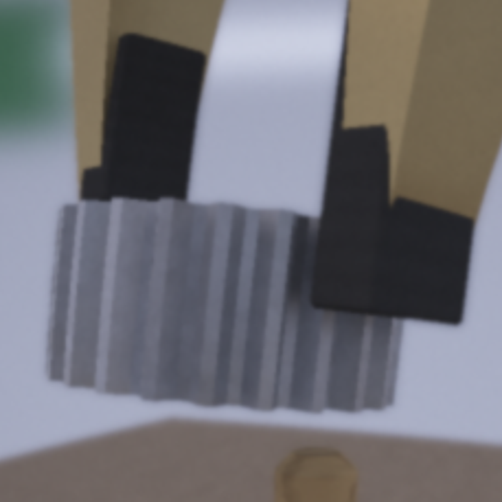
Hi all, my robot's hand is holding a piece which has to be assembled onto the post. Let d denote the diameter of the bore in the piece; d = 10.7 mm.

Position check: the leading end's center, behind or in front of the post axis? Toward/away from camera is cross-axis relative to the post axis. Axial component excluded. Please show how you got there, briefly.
Leading end at (219, 384), post at (316, 451)
Gap along the axis ≈ 7.1 mm
Pushed straight on, it lands at (220, 444)
Its miss has a component of 7.6 px away from the viewer
Scale that way ≈ 1.53 px/mm
Offset = 7.6 / 1.53 = 5.0 mm
Final answer: behind

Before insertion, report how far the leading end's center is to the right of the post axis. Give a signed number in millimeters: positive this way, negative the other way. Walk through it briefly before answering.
Leading end at (219, 384), post at (316, 451)
Gap along the axis ≈ 7.1 mm
Pushed straight on, it lands at (220, 444)
Its miss has a component of 95.9 px to the left
Scale that way ≈ 8.62 px/mm
Offset = 95.9 / 8.62 = 11.1 mm
Final answer: -11.1

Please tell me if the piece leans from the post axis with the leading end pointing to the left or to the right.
left
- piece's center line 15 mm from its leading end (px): (232, 257)
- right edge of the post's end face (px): (340, 451)
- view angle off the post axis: 80 degrees
